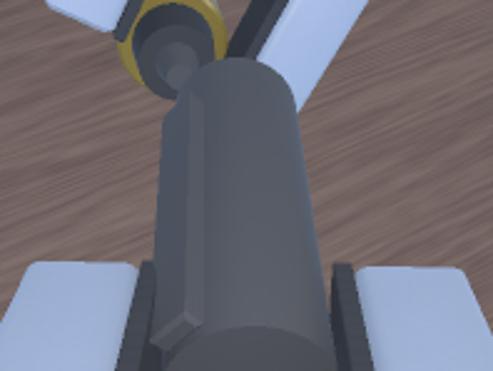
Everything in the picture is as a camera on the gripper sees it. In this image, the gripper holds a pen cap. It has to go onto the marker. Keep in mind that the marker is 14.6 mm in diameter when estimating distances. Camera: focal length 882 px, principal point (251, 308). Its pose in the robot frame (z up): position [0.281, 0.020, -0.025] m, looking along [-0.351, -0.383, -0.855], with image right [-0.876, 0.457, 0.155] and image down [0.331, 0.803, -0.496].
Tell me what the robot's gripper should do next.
Tilt the pen cap's tail end 7° to the right and 4° toward the viewer, pivoting on its leading end. Shift the pen cap 6.8 mm to the left. Then push it straight on.

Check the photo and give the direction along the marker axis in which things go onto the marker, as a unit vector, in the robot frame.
[-0.35, -0.84, -0.42]

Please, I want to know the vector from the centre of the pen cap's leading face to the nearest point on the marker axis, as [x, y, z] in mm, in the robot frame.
[6.3, -1.5, -2.3]

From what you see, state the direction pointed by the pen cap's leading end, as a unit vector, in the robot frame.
[-0.45, -0.84, -0.31]

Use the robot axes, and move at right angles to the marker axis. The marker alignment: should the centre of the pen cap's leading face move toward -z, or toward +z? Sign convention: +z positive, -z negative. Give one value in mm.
-2.3

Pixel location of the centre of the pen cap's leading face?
(235, 113)

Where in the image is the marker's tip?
(180, 77)

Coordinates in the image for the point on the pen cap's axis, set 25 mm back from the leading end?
(240, 213)

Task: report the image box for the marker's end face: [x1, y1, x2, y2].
[166, 64, 193, 90]

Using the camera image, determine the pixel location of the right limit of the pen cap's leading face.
(295, 101)

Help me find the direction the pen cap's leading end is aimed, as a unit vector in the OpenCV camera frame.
[-0.04, -0.66, 0.75]

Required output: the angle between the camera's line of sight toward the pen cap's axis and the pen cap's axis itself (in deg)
29

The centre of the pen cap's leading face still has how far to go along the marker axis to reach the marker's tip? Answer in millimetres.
19.4 mm

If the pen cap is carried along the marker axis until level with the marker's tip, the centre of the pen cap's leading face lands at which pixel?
(220, 65)

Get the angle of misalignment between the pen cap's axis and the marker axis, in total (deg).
8
